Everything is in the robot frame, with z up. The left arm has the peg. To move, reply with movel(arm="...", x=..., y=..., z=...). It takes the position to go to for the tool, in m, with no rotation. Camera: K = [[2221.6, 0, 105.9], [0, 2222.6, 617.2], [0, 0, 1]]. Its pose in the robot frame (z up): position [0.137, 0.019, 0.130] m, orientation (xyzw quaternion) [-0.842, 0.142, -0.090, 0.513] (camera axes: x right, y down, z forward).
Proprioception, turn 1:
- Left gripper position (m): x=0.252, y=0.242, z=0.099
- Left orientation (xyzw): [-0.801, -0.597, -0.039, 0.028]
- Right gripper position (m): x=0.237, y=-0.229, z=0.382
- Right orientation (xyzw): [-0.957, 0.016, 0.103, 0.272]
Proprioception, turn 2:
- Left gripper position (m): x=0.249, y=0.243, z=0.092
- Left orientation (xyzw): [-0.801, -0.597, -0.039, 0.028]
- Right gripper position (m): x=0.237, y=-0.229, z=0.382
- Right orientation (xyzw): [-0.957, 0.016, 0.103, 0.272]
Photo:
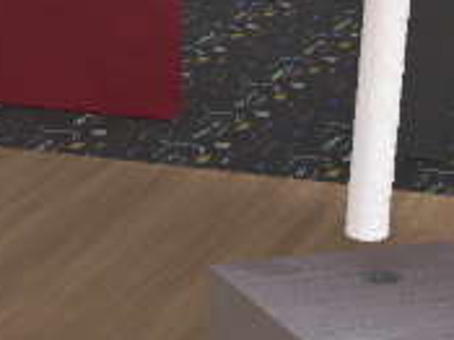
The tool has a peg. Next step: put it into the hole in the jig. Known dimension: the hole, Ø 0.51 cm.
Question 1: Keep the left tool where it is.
movel(arm="left", x=0.249, y=0.243, z=0.092)
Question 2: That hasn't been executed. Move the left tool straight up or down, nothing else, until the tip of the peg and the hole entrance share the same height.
movel(arm="left", x=0.249, y=0.243, z=0.085)
